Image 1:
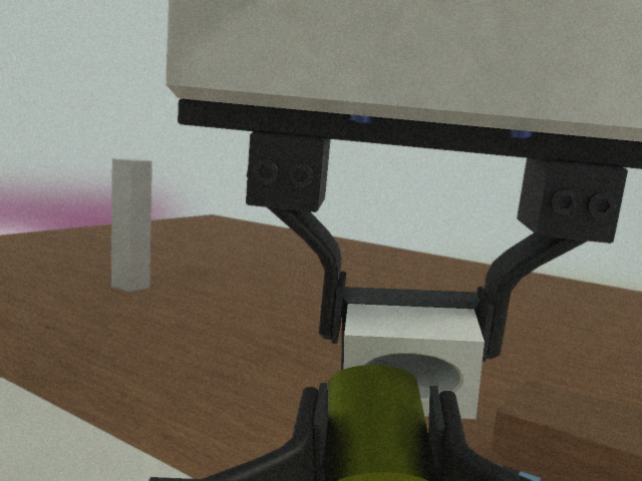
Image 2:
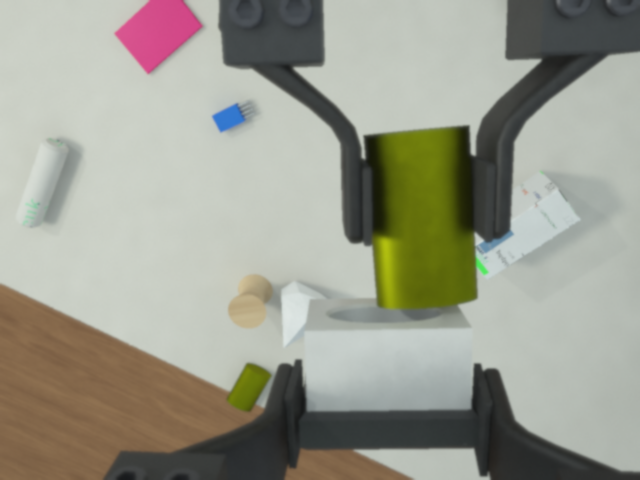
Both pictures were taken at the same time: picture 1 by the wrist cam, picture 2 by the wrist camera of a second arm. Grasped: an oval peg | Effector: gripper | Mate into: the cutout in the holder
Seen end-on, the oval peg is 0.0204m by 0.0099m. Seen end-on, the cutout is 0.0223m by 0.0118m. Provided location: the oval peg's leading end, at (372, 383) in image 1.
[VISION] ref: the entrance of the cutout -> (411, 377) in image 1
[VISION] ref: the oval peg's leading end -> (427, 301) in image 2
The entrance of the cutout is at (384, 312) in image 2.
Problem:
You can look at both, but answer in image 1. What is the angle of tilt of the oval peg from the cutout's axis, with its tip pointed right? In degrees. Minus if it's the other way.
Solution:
-4

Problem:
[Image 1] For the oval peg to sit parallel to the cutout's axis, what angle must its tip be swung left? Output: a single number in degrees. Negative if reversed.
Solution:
-4

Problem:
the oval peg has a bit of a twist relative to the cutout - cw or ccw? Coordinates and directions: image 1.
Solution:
ccw

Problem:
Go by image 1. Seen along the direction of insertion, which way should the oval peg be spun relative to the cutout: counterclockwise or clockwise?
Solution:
It should be spun clockwise.

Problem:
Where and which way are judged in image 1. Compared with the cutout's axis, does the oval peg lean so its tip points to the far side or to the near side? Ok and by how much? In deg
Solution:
near side, 1 degree
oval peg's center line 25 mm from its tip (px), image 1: (379, 459)
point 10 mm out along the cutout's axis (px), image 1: (413, 403)
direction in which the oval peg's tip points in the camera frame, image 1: [0.03, -0.35, 0.94]
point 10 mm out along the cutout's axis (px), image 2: (383, 263)
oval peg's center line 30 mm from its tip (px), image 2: (417, 151)
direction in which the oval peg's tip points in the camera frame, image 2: [0.09, 0.98, 0.18]
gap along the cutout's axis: 1.9 mm
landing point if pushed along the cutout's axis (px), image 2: (427, 310)
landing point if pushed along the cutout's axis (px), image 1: (372, 378)

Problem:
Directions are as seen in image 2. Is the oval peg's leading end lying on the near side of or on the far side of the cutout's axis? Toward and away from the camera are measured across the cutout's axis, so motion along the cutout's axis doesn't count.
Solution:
far side
